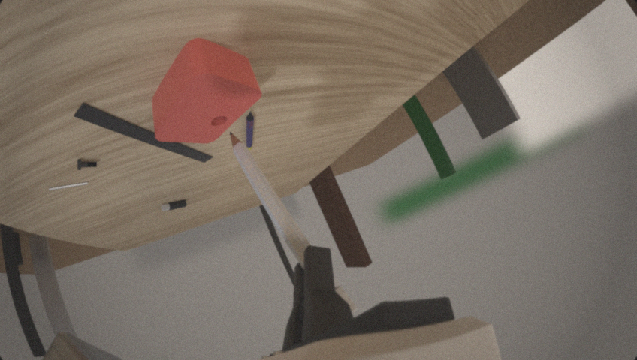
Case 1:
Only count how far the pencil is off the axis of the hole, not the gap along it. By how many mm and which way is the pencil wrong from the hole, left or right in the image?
6 mm right

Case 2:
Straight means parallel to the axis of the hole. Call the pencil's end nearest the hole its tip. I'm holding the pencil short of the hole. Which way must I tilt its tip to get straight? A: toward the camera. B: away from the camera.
A

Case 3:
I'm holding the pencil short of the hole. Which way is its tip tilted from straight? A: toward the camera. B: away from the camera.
B

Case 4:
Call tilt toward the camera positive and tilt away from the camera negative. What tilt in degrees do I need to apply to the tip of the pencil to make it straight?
+24°

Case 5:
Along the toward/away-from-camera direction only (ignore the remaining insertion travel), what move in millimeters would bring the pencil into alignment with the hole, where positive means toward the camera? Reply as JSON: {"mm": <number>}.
{"mm": 9}

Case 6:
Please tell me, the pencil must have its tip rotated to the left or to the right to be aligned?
To the right.

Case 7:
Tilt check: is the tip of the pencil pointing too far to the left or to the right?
left
